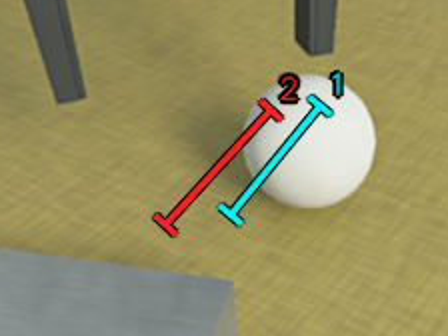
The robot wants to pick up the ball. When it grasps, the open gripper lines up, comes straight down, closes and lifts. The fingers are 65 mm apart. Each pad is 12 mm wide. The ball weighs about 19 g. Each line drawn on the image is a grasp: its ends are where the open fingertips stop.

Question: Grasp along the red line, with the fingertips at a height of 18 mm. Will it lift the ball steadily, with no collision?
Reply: No
